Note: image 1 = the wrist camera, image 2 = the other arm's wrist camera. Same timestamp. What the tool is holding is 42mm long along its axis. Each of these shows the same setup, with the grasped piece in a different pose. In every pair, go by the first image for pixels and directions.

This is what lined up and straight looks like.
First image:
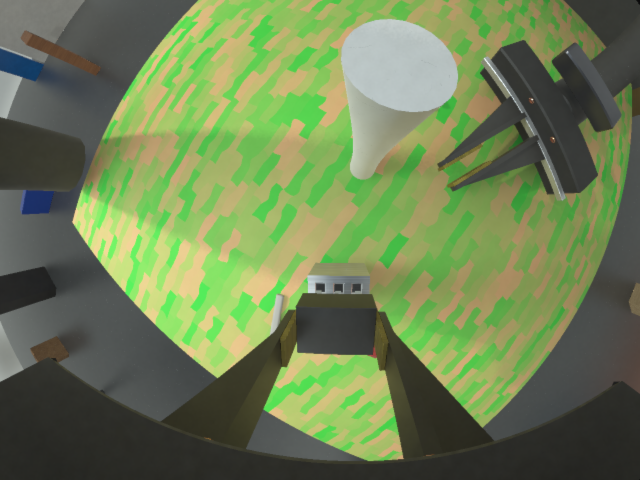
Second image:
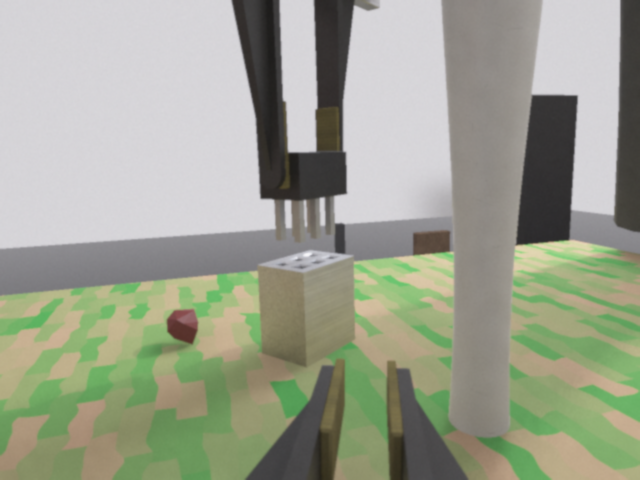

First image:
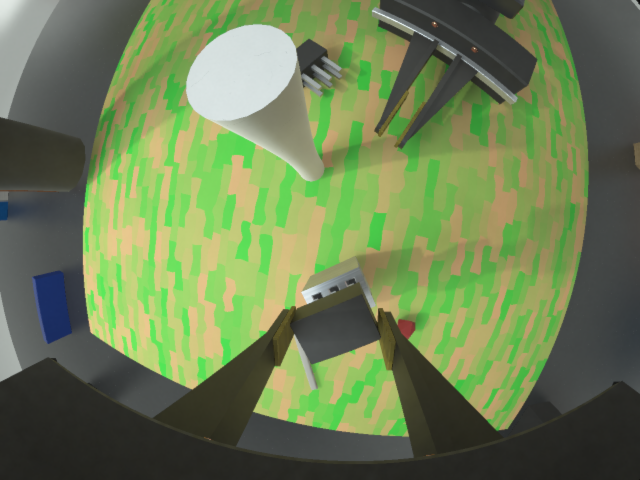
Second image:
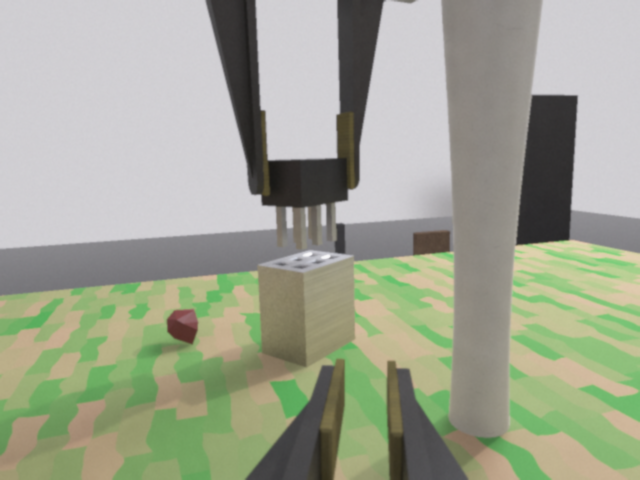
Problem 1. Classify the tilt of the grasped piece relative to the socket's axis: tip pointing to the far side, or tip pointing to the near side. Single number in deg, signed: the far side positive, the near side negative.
0
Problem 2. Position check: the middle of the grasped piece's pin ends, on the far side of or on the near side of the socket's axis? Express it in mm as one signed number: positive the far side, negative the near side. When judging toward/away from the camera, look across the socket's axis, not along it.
-1
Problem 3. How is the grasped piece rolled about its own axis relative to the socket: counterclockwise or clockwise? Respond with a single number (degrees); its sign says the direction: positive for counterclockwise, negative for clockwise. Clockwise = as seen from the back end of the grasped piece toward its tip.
0
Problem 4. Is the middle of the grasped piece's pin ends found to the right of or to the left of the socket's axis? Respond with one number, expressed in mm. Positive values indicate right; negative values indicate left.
0
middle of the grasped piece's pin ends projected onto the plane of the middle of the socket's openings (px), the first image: [338, 298]
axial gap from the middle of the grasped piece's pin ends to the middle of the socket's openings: 9 mm

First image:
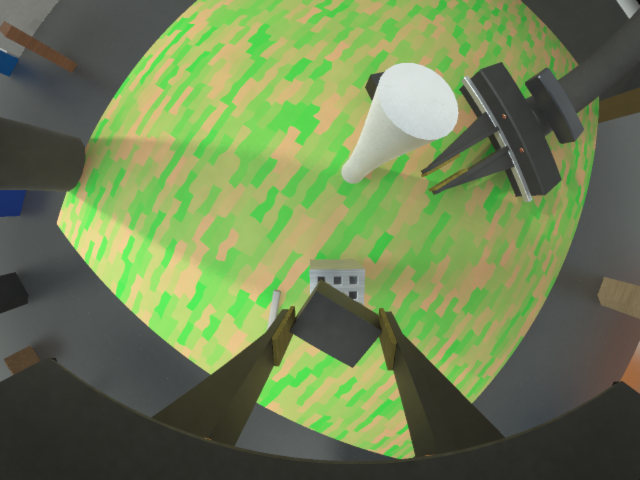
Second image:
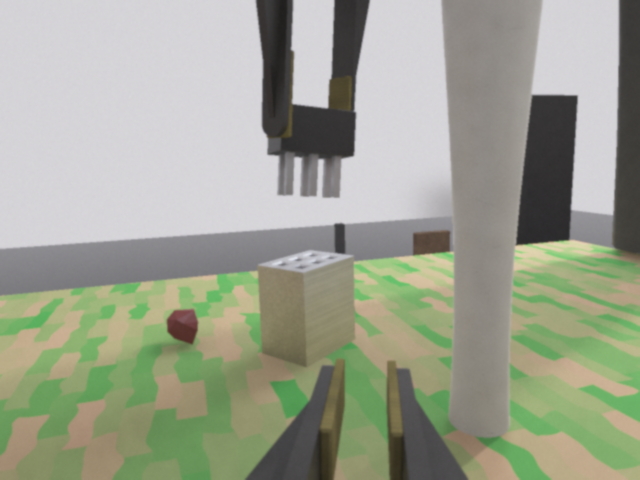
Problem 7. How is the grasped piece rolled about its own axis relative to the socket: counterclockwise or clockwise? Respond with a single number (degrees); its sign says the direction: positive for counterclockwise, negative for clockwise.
-32
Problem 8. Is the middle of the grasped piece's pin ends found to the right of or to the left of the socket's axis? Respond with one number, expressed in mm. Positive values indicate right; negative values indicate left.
-3
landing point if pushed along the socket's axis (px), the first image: [333, 288]
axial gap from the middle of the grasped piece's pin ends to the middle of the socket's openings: 32 mm
